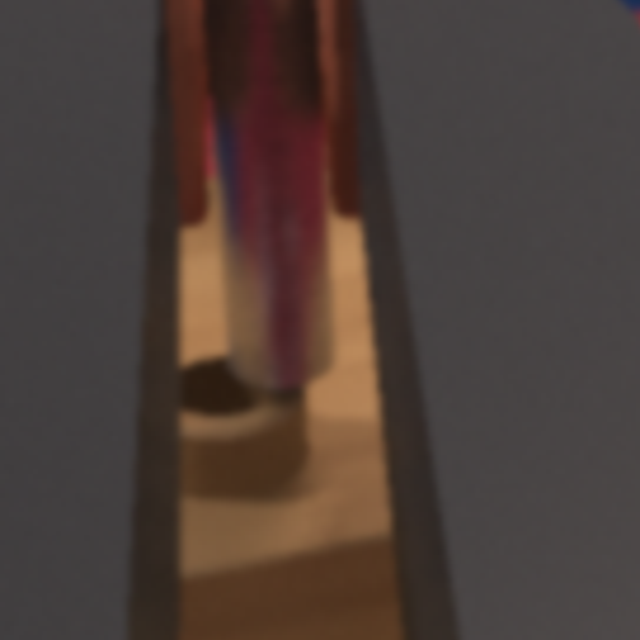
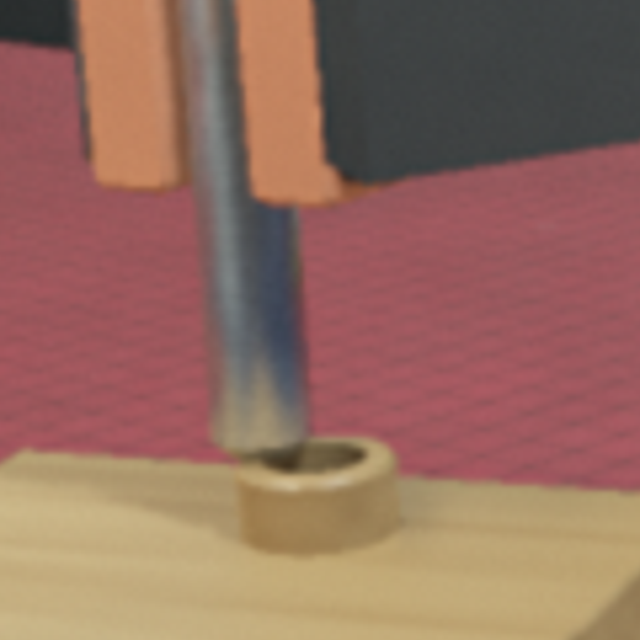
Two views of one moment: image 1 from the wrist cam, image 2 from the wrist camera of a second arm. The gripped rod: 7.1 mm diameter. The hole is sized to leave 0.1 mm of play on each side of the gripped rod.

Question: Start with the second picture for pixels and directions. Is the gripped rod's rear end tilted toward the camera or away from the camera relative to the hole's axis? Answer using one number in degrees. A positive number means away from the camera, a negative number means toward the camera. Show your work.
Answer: If it were straight, the gripped rod would be seen about 73° from end-on
It's seen about 73° from end-on
Its rear end leans 73 - 73 = 0°
=> 0
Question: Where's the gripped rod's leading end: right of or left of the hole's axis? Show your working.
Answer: Leading end at (263, 451), hole at (315, 458)
Gap along the axis ≈ 0.2 mm
Pushed straight in, it lands at (263, 454)
Its miss has a component of 51.0 px left
Scale that way ≈ 14.54 px/mm
Offset = 51.0 / 14.54 = 3.5 mm
=> left
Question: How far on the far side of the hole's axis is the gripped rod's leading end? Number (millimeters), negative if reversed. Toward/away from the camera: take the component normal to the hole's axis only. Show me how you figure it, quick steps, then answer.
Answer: The second picture: leading end at (263, 451), hole at (315, 458)
The first picture: leading end at (283, 374), hole at (221, 385)
Let g be the gap along the axis, d the offset away from the second picture's camera, and s the offset to the right in the second picture
s ≈ -3.5 mm
In the second picture it looks 0.8 mm out along the axis: 0.96 g + 0.29 d = 0.8
In the first picture it looks 0.5 mm out along the axis: 0.84 g - 0.42 d - 0.34 s = 0.5
Solving: g = 0.2 mm, d = 2.1 mm
=> 2.1
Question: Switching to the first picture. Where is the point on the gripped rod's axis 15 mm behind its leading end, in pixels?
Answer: (270, 172)
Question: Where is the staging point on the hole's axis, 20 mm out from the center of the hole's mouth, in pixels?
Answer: (205, 111)
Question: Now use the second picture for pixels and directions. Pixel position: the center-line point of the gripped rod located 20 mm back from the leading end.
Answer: (243, 168)
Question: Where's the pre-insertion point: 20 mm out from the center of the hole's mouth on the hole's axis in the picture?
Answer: (292, 173)
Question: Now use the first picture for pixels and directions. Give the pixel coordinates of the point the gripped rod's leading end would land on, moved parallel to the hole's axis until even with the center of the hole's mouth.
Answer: (283, 377)
